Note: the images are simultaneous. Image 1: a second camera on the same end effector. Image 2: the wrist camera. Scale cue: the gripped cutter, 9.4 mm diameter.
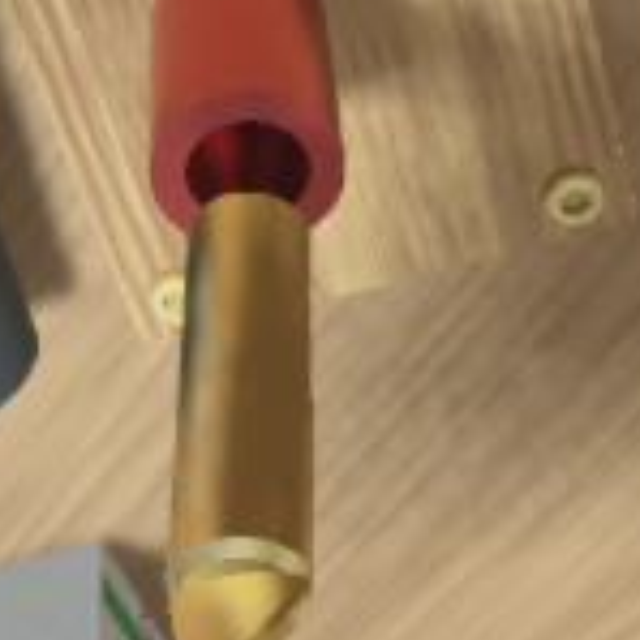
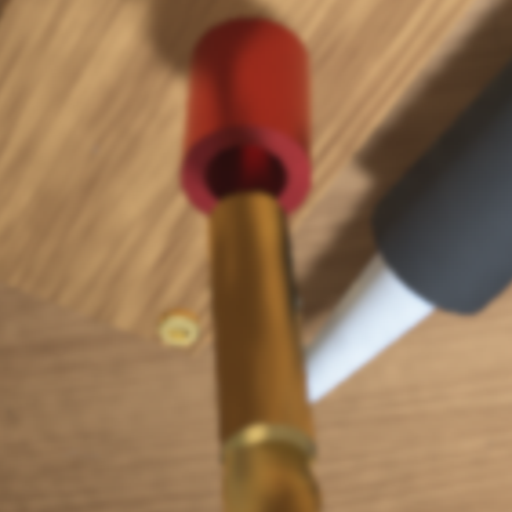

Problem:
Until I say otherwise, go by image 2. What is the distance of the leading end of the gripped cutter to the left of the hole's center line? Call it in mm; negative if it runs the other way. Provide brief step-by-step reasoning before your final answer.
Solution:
Leading end at (247, 219), hole at (245, 177)
Gap along the axis ≈ 7.3 mm
Pushed straight in, it lands at (248, 178)
Its miss has a component of 2.6 px to the right
Scale that way ≈ 8.54 px/mm
Offset = 2.6 / 8.54 = 0.3 mm
Answer: -0.3
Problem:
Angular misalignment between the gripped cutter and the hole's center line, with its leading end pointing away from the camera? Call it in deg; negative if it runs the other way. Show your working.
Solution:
Leading end at (247, 219)
30 mm back along its center line: (265, 421)
If it were straight, that would be at (239, 423)
The difference has a component of 1.8 px nearer to the camera
At about 6.8 px/mm, that's 1.8 / 6.8 = 0.3 mm
Its rear end leans asin(0.3 / 30) = 1° that way, so its leading end points further from the camera
Answer: +1
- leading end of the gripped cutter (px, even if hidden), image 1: (248, 231)
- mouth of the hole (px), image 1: (248, 172)
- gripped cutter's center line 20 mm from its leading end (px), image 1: (244, 421)
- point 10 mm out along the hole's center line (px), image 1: (253, 250)
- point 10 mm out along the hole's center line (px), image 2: (243, 235)
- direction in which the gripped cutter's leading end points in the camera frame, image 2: [-0.09, -0.62, 0.78]
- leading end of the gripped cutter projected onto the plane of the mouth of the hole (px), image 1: (245, 174)
